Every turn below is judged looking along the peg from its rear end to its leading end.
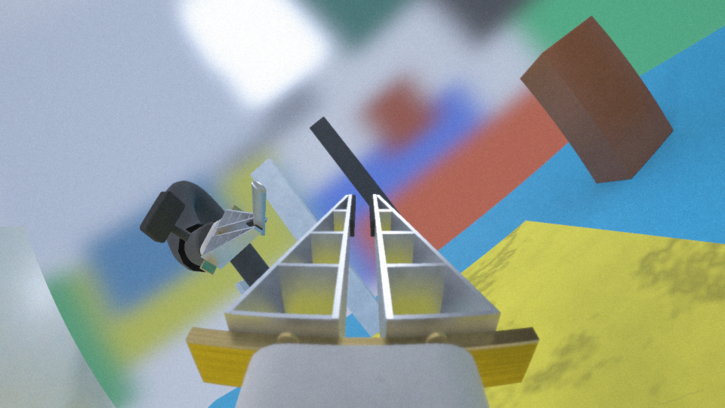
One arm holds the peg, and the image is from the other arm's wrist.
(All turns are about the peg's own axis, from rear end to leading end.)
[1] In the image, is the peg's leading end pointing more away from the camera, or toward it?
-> Toward

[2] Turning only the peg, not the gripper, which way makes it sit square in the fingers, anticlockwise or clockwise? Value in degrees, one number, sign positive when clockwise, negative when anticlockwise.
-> 14

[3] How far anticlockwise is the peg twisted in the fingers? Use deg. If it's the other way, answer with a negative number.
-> 14
